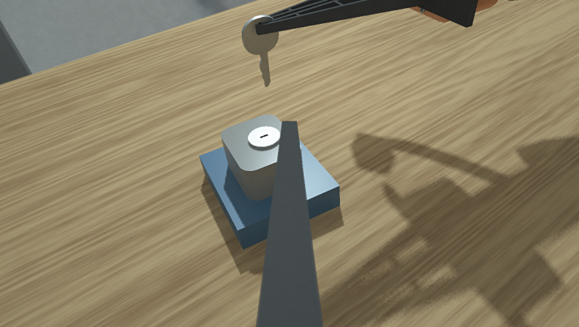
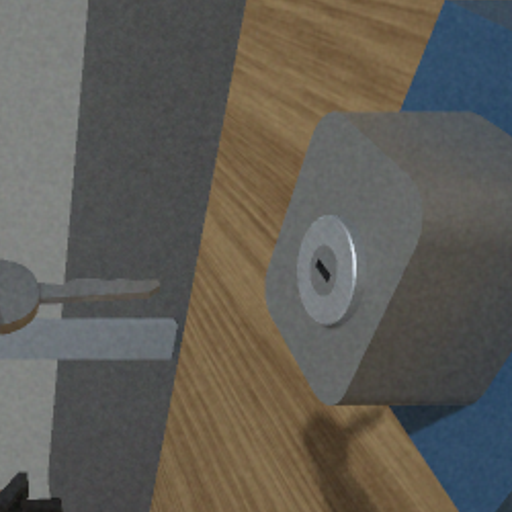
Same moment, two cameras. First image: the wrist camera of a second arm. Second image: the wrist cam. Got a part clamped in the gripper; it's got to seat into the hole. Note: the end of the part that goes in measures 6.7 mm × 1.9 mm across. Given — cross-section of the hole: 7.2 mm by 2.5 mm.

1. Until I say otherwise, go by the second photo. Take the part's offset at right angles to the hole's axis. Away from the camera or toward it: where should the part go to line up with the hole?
Away from it
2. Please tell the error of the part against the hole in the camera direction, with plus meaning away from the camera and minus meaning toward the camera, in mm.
-8.4 mm
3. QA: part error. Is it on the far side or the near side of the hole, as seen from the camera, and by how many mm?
Near side, 8.4 mm
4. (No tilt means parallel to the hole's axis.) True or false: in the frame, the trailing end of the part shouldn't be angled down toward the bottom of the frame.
True
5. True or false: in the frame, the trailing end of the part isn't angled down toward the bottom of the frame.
False
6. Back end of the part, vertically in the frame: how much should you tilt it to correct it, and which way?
3°, up
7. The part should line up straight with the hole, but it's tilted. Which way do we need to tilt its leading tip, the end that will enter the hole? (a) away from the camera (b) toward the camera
a
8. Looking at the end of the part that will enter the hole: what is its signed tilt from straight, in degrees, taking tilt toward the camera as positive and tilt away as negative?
3°
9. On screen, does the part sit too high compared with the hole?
No
